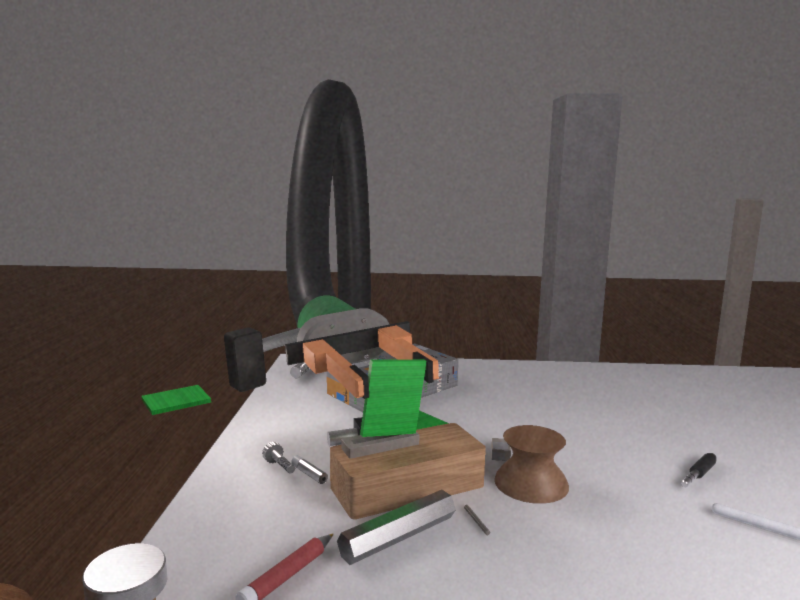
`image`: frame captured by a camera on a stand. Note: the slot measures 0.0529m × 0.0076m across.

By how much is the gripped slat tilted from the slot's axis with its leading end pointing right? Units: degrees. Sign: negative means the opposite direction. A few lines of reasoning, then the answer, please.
Leading end at [388, 434]
50 mm back along its center line: [396, 378]
If it were straight, that would be at [388, 379]
The difference has a component of 7.4 px right
At about 1.18 px/mm, that's 7.4 / 1.18 = 6.3 mm
Its upper end leans asin(6.3 / 50) = 7° that way, so its leading end points left
Answer: -7
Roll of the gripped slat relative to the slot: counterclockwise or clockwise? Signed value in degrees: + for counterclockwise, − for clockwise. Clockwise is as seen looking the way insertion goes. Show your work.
Across its leading end, its midline runs from [361, 435] to [414, 432]
Matched to the slot, that would run from [361, 435] to [414, 432]
So it's rolled about 0°
Answer: 0
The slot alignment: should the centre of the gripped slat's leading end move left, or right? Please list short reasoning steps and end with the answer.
Leading end at [388, 434], slot at [380, 436]
Gap along the axis ≈ 5.4 mm
Pushed straight in, it lands at [388, 439]
Its miss has a component of 7.5 px right
Scale that way ≈ 1.15 px/mm
Offset = 7.5 / 1.15 = 6.5 mm
Answer: left
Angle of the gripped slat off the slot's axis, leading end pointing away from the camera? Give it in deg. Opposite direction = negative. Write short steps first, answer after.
If it were straight, the gripped slat would be seen about 64° from end-on
It's seen about 67° from end-on
Its upper end leans 67 - 64 = 3° farther from the camera, so its leading end points closer to the camera
Answer: -3
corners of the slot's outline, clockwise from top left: [350, 440], [406, 429], [410, 433], [353, 444]
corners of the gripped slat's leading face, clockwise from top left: [360, 434], [413, 431], [415, 433], [362, 437]
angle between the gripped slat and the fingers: 90°
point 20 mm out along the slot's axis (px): [380, 415]
